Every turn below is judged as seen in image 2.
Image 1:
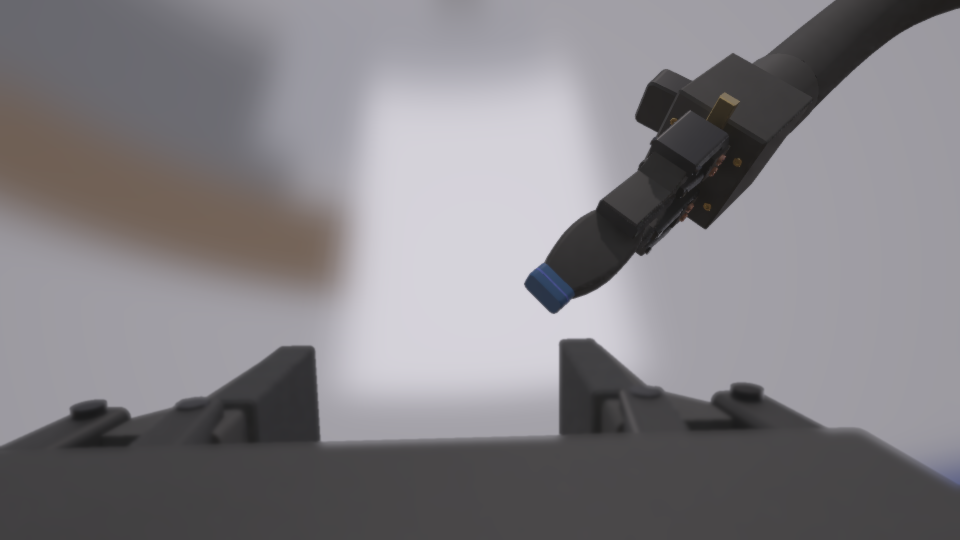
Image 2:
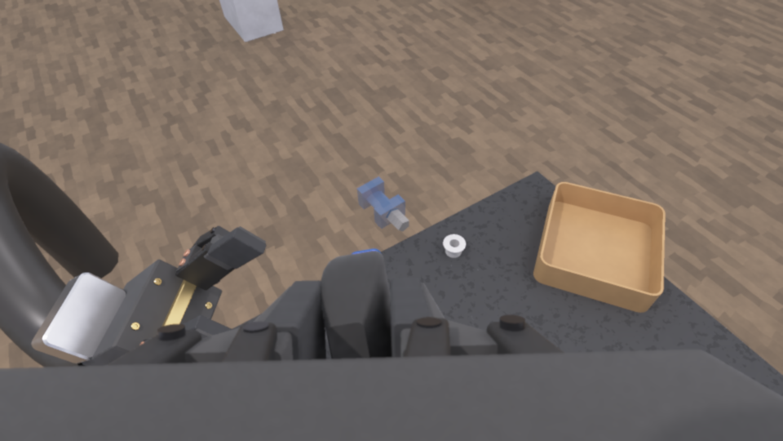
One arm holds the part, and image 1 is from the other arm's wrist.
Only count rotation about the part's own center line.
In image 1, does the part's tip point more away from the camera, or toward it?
toward

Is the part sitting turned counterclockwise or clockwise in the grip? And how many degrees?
8.5° counterclockwise

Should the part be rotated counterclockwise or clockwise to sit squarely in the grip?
clockwise
